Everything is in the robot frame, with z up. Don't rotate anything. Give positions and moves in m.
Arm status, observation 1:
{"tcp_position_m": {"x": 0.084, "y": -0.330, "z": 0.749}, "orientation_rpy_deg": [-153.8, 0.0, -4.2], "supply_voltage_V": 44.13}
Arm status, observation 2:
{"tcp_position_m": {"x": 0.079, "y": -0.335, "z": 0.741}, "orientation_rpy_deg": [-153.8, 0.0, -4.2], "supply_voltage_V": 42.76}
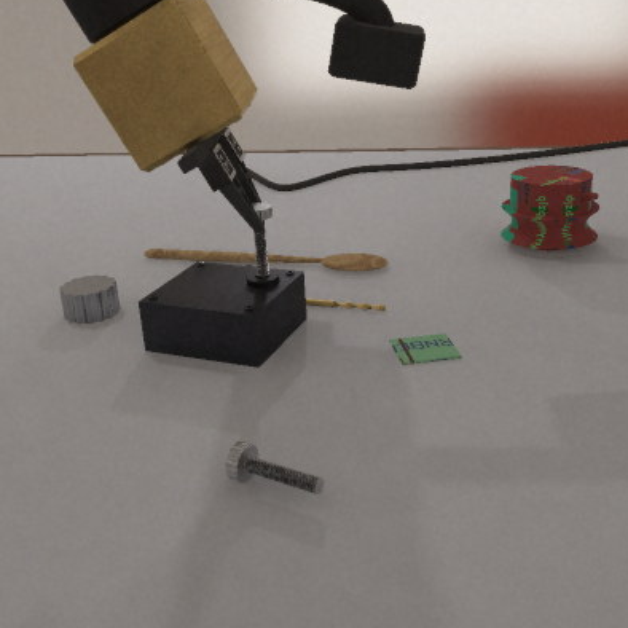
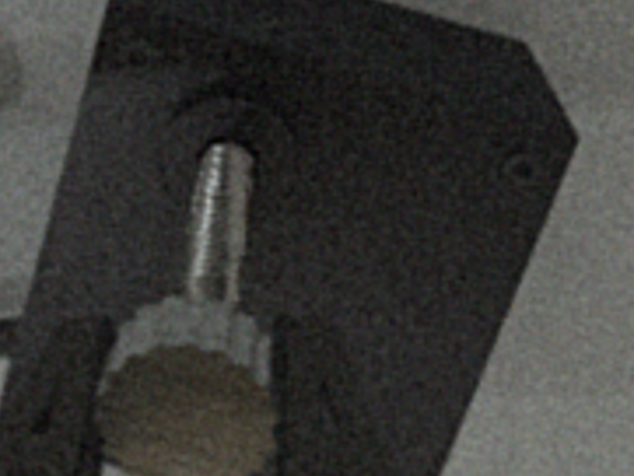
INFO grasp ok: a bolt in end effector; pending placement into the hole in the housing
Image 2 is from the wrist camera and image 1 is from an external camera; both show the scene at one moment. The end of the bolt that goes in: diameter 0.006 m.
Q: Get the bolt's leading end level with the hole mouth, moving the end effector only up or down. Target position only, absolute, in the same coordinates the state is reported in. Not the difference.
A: {"x": 0.079, "y": -0.335, "z": 0.740}
